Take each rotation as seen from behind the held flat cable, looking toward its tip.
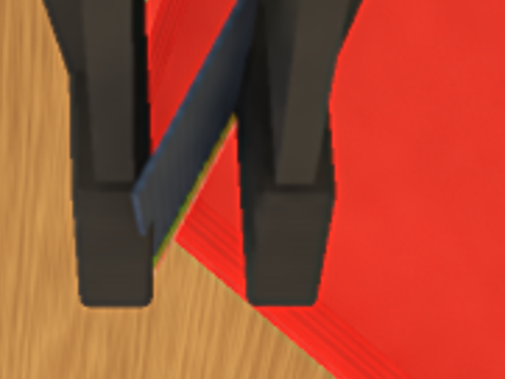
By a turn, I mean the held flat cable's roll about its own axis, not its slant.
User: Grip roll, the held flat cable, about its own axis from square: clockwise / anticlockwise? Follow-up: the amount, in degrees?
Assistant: 30° clockwise
